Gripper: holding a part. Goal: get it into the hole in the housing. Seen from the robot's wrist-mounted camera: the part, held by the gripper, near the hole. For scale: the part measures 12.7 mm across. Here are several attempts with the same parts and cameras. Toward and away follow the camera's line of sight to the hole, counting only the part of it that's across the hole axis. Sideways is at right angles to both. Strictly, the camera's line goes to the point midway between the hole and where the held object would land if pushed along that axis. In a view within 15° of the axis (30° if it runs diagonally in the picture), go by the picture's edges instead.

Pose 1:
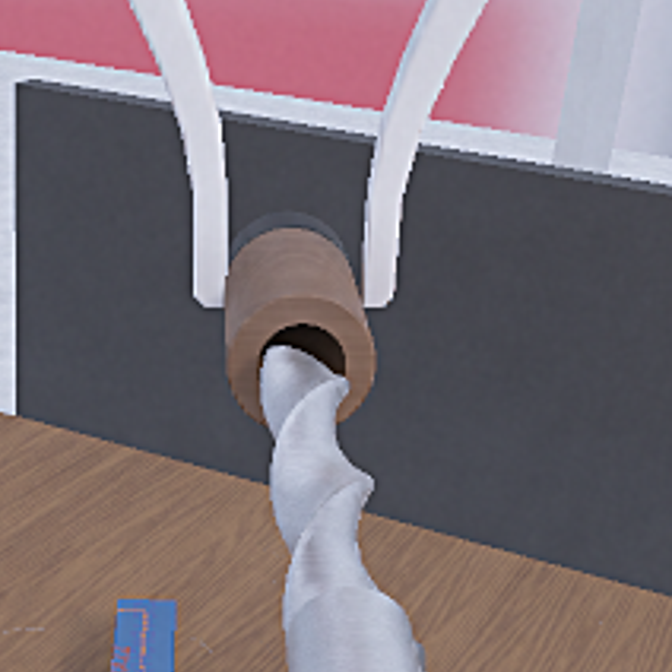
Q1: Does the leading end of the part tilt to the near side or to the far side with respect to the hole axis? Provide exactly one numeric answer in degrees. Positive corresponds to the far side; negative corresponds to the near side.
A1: 0

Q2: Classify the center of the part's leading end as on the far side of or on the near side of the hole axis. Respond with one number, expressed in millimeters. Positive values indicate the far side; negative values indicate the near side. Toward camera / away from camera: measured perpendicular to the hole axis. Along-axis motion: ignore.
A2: 0

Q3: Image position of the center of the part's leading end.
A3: (302, 373)

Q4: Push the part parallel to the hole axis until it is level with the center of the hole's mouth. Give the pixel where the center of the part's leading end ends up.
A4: (301, 366)

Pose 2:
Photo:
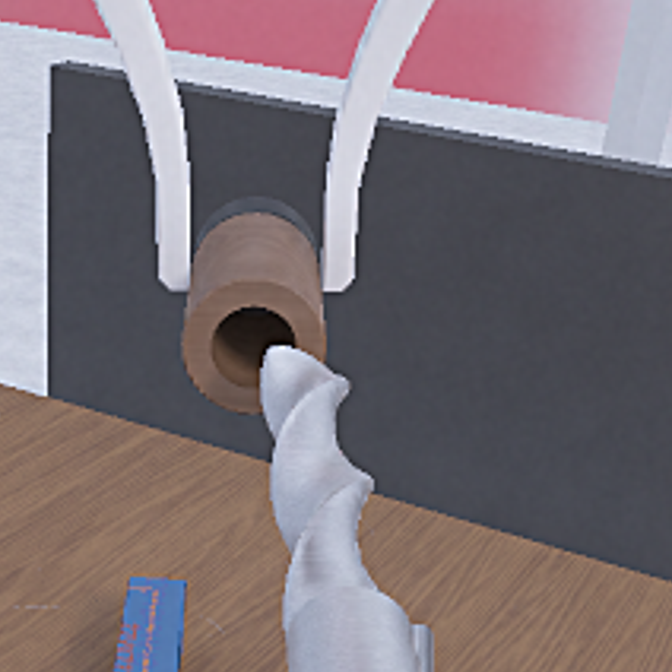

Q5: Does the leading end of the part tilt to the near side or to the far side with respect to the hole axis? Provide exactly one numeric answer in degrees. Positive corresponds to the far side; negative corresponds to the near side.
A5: +1

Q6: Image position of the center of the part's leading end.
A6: (302, 373)

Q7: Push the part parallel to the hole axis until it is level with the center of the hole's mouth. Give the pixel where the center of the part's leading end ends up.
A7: (301, 348)

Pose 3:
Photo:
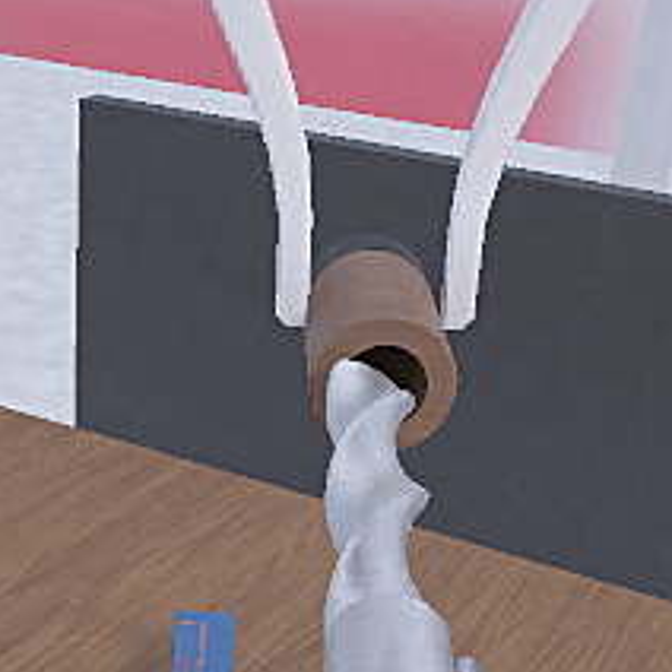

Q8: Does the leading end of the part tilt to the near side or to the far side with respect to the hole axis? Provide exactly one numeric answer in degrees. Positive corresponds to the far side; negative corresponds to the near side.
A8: +1

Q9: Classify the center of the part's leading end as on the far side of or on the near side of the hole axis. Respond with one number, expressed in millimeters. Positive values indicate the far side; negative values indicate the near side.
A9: -2

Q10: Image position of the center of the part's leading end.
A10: (369, 388)

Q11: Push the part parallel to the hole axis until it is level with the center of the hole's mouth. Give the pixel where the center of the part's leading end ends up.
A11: (367, 376)

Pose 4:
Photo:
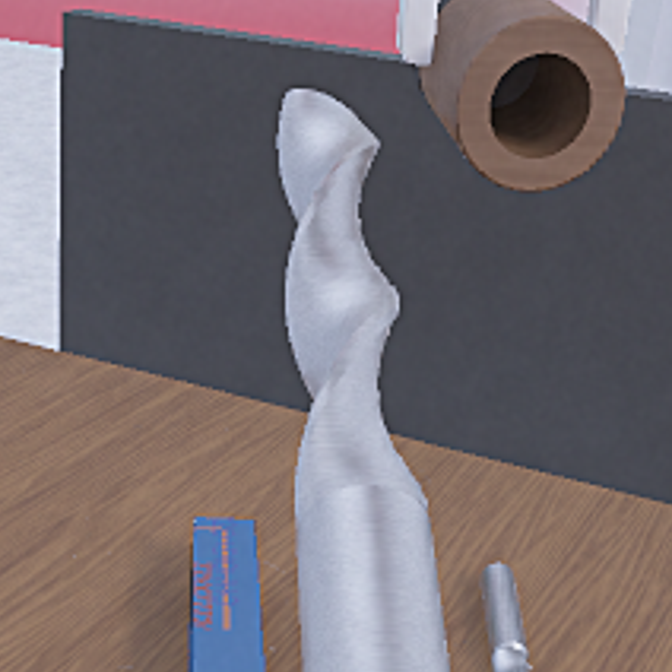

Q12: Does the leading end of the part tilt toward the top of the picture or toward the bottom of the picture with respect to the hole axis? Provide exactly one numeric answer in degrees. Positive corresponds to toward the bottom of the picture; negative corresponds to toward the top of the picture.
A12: -18

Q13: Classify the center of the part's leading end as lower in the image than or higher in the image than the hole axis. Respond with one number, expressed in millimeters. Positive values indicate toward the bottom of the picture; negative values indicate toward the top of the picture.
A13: +1

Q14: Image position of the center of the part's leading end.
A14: (325, 119)

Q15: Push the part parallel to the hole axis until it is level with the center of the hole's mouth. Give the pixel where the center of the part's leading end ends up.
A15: (324, 115)

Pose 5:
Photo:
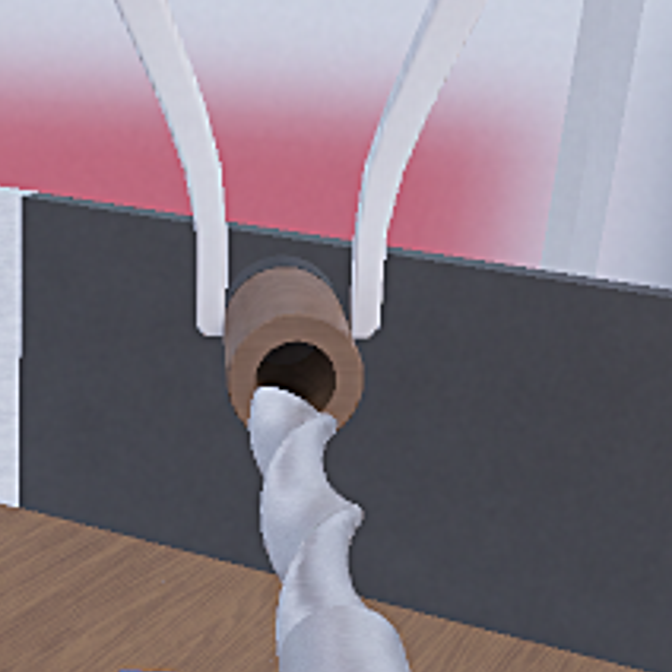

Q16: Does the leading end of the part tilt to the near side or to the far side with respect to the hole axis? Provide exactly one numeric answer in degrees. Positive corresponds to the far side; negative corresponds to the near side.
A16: -2

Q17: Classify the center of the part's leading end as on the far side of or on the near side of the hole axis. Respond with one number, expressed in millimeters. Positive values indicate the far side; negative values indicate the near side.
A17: -1

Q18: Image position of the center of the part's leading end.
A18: (290, 414)

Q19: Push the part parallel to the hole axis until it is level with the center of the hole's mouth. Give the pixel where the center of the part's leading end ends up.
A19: (282, 376)

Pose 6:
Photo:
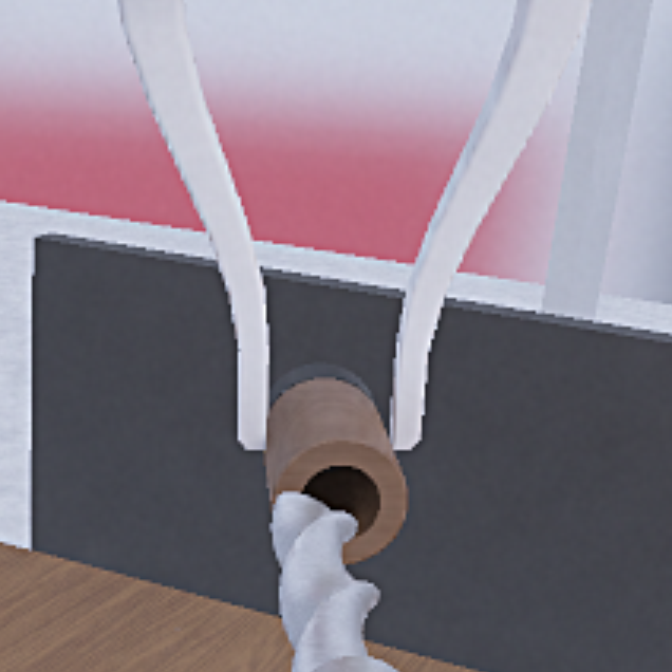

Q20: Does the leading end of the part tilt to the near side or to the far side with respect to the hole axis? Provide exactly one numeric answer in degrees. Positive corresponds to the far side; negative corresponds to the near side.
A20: +6

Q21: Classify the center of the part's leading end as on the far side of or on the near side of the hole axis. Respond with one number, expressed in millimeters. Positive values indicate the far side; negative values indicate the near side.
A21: -3

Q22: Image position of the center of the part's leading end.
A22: (311, 518)

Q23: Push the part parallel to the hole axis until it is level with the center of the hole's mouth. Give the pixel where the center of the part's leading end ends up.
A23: (306, 491)

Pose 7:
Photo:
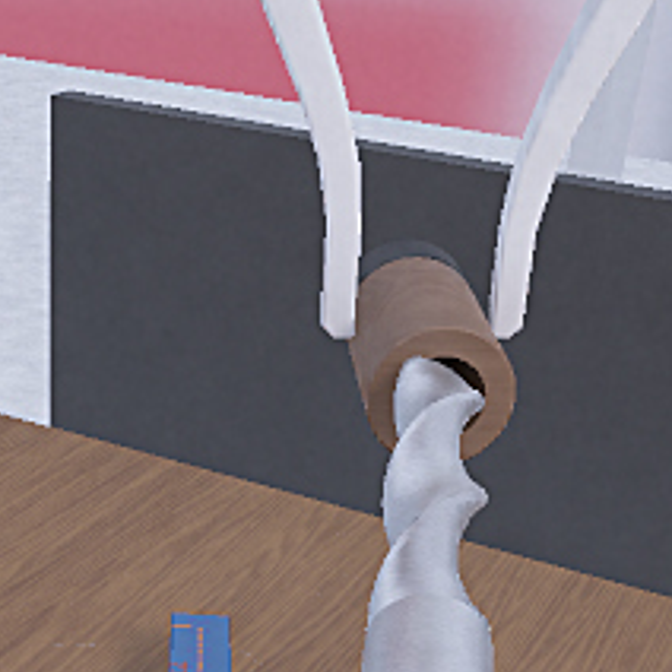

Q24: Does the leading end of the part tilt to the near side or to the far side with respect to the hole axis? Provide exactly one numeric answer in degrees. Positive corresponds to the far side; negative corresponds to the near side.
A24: +4

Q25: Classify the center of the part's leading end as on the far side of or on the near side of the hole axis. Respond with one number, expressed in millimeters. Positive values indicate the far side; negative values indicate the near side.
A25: -3

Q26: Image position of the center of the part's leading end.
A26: (440, 385)

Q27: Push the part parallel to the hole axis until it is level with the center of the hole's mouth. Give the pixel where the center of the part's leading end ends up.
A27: (438, 382)
